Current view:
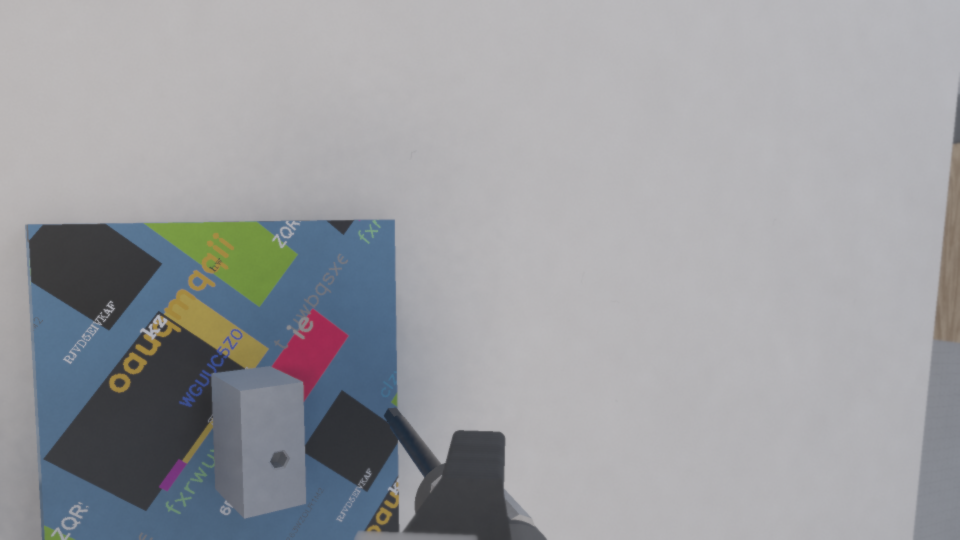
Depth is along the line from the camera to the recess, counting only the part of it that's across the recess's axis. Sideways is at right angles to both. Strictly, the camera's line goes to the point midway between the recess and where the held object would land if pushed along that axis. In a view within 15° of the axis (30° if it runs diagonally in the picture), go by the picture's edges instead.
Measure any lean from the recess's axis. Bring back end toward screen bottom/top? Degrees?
Toward screen top, 11°
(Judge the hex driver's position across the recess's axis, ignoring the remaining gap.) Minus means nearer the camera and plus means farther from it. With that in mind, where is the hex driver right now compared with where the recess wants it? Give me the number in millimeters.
+7 mm
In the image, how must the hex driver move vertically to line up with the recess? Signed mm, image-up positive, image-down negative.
-30 mm
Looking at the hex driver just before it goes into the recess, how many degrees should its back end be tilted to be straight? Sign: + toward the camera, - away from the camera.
-13°
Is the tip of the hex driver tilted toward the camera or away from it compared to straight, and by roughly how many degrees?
Away from the camera, 13°
